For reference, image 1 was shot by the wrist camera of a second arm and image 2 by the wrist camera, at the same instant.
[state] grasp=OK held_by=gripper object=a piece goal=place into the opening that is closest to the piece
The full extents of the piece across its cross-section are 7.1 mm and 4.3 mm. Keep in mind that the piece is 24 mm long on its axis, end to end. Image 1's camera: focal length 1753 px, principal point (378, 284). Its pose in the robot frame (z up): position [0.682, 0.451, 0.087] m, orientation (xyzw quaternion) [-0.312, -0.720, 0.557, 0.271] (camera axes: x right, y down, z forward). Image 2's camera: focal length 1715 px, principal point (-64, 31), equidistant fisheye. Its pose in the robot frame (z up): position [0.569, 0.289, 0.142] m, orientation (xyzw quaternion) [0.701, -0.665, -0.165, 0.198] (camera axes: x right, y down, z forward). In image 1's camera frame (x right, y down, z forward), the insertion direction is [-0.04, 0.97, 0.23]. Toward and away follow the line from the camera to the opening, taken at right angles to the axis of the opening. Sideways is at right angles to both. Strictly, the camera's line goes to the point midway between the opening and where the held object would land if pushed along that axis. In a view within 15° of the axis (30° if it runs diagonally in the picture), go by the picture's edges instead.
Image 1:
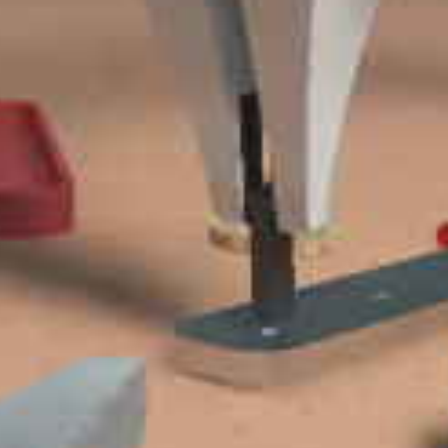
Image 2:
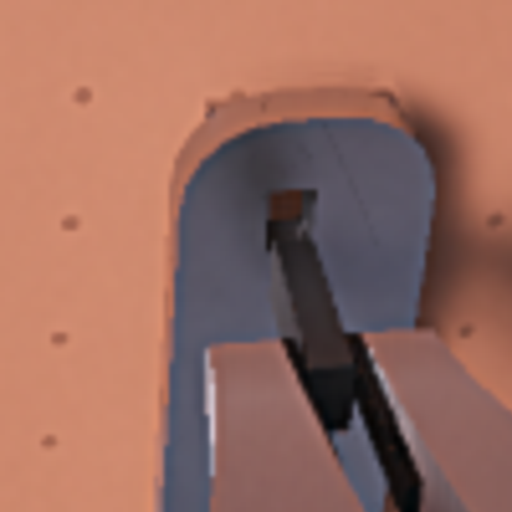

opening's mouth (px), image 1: (256, 332)
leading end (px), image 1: (273, 317)
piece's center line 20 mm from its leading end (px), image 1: (271, 211)
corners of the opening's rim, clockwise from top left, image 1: (232, 333), (259, 325), (281, 330), (253, 339)
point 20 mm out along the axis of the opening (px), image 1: (259, 220)
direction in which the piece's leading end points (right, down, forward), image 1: [0.00, 0.92, 0.40]
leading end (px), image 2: (291, 269)
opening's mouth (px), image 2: (290, 221)
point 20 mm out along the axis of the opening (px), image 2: (334, 350)
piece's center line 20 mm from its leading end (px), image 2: (322, 373)
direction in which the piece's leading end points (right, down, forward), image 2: [0.04, -0.35, 0.94]
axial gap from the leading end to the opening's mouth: 1.8 mm
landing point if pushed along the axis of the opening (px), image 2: (288, 258)
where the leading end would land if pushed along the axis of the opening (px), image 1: (273, 327)
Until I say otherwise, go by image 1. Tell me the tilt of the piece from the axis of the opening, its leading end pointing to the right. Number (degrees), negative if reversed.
3
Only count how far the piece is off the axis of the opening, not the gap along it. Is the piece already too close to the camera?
No
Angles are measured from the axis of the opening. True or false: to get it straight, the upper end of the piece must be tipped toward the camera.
False
